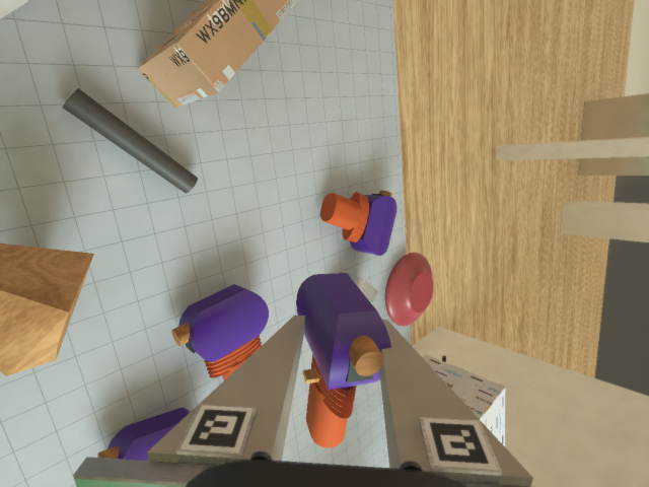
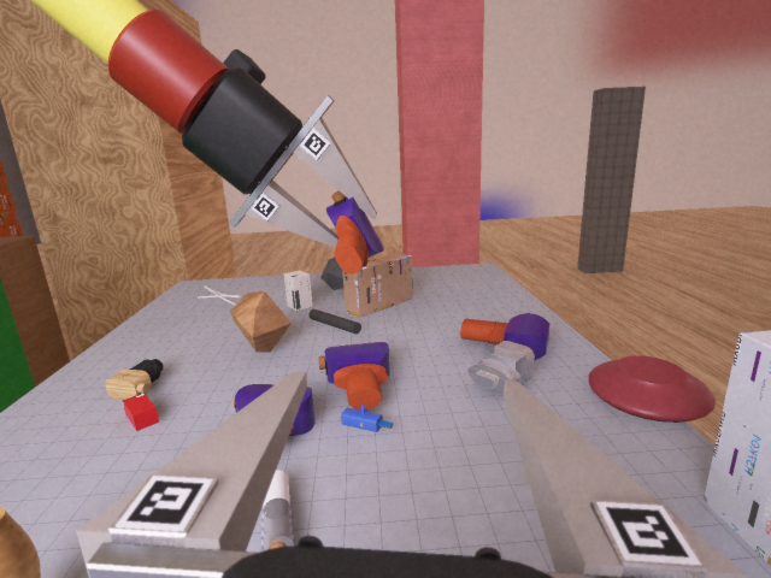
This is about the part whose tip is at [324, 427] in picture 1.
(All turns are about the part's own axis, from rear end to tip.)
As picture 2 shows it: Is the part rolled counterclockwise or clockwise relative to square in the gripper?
clockwise
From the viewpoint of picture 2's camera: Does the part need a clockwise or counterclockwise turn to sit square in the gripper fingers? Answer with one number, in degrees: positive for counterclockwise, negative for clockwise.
21
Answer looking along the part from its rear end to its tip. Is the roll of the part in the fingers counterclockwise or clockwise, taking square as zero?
counterclockwise
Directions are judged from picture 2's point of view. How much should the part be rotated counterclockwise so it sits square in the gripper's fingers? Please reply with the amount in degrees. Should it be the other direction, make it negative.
21
